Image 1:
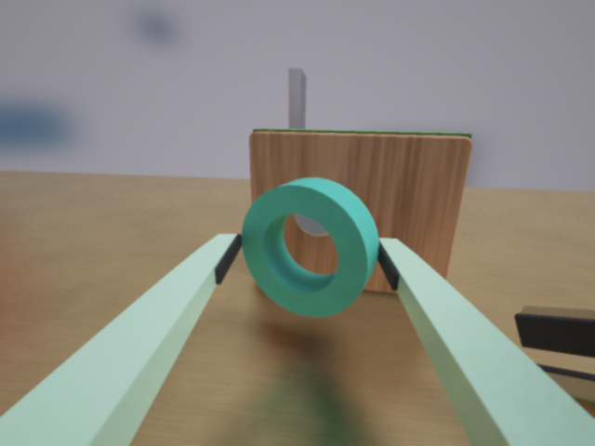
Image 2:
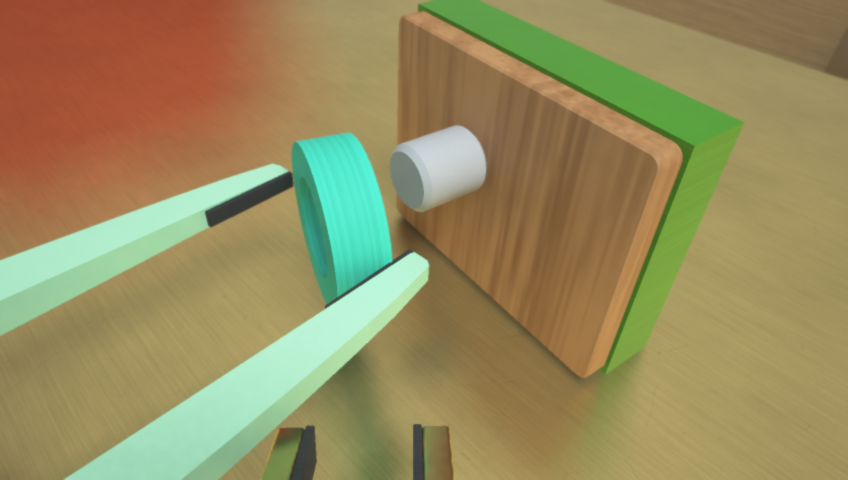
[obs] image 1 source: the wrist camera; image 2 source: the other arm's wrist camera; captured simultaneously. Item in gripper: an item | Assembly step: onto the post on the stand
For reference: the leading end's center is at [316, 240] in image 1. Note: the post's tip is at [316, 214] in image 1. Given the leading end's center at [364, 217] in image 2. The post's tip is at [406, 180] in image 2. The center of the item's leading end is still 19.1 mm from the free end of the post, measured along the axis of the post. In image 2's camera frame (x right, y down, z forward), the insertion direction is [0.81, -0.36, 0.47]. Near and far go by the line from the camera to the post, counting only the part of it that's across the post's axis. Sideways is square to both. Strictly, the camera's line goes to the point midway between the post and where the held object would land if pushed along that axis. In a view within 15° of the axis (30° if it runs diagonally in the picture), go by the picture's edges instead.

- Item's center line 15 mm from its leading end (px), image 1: [300, 252]
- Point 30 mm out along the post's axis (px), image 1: [303, 235]
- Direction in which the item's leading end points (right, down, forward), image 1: [0.46, -0.29, 0.84]
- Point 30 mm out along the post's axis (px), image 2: [329, 209]
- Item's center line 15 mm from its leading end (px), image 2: [320, 226]
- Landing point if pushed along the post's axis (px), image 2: [411, 198]
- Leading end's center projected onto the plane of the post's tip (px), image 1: [322, 226]
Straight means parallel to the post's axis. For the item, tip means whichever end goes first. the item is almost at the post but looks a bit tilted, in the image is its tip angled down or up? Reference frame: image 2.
its tip is angled down.
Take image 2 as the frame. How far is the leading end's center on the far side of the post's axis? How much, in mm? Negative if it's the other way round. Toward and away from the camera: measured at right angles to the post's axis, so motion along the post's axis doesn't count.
1.4
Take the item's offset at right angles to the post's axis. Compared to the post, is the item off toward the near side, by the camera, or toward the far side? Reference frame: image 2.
Toward the far side, 1.4 mm.
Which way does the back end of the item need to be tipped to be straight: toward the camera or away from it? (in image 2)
The back end needs to be tipped toward the camera.
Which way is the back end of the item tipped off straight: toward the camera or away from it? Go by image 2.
The back end is tipped away from the camera.
